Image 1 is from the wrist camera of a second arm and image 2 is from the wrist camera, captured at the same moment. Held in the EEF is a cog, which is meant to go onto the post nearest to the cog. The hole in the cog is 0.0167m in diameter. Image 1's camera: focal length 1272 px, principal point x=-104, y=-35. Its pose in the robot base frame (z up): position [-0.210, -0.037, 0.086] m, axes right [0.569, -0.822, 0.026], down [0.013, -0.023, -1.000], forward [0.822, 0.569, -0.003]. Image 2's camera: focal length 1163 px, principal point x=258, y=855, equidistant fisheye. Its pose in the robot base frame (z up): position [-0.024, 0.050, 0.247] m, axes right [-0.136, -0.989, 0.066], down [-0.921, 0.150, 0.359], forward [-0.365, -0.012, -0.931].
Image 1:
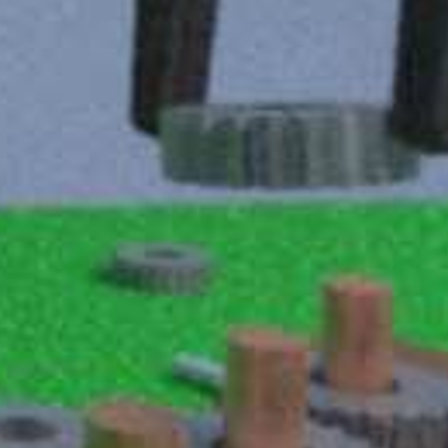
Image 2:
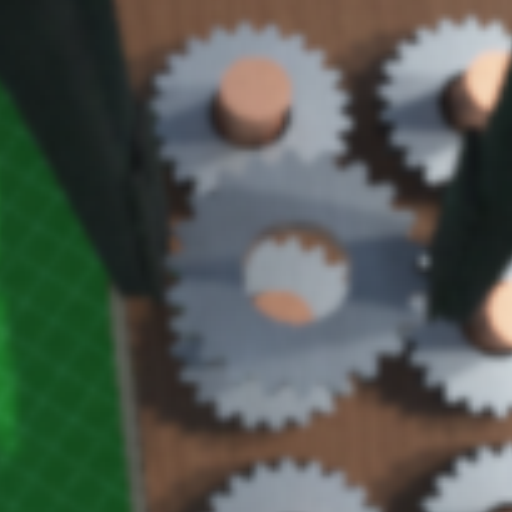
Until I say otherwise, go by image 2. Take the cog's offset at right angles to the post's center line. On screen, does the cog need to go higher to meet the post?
No
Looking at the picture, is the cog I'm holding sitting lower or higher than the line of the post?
higher
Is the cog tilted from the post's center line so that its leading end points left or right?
right
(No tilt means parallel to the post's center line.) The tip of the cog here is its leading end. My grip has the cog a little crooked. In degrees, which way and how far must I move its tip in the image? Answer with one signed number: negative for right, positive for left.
5°
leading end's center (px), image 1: x=287, y=175
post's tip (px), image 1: x=265, y=338
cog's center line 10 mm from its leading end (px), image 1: x=284, y=114
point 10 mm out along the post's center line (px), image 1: x=267, y=275
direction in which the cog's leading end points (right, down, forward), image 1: [0.04, 1.00, -0.06]
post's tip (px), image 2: x=279, y=323
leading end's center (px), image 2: x=296, y=280
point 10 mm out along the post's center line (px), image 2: x=284, y=318
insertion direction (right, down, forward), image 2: [-0.07, -0.36, 0.93]
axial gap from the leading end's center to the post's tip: 25.6 mm
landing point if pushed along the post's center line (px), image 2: x=282, y=296
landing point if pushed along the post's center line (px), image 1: x=283, y=332
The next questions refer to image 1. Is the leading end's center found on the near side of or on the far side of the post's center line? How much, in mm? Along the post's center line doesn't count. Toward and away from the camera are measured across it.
4.4 mm to the far side
